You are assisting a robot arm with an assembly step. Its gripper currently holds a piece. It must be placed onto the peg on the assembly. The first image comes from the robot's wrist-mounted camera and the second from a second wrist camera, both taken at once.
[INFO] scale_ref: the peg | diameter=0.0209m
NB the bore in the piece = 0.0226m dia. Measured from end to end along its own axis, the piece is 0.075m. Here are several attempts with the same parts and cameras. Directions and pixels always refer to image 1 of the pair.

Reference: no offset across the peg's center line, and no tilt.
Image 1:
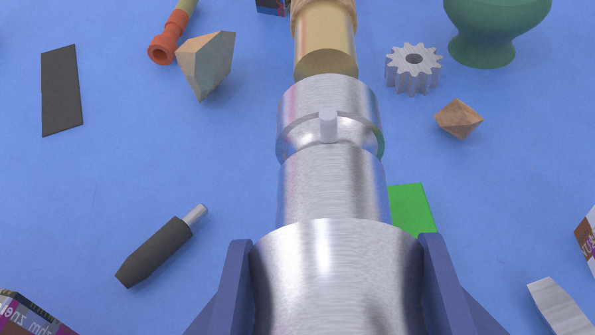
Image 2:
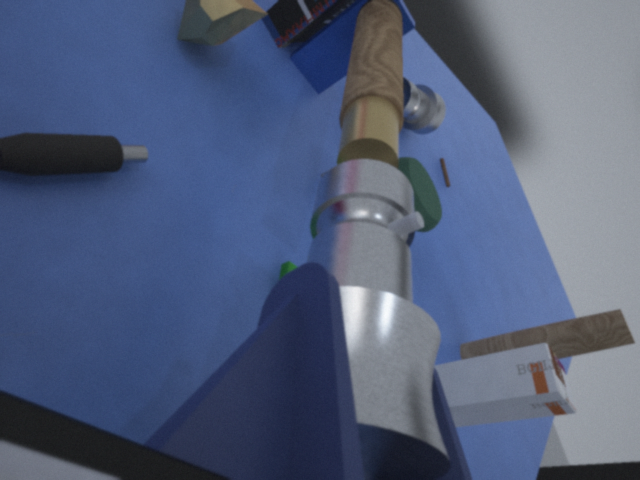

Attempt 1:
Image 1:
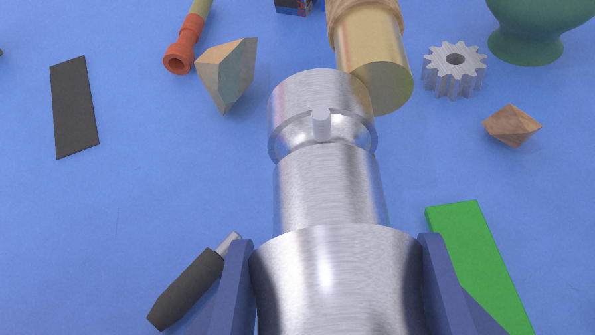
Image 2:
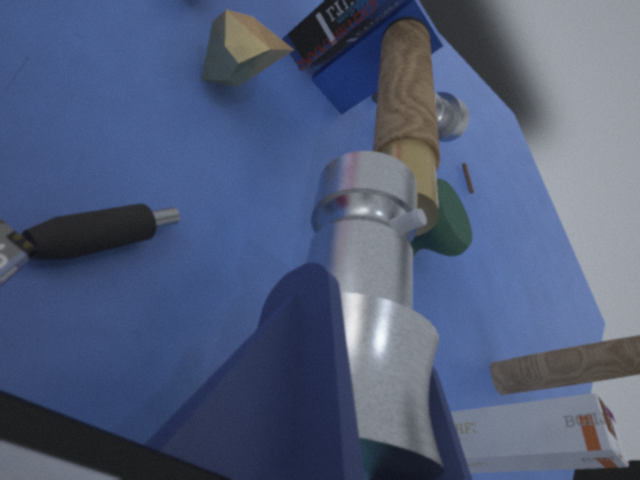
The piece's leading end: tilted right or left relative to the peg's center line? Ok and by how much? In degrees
left, 2°
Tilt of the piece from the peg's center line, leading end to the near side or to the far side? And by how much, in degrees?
near side, 2°
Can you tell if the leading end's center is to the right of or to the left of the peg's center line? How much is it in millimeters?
left, 16.9 mm
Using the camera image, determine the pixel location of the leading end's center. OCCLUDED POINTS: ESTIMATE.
(318, 107)
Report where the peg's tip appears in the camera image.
(376, 91)
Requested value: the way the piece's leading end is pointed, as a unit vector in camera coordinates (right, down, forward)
[-0.05, -0.81, 0.59]
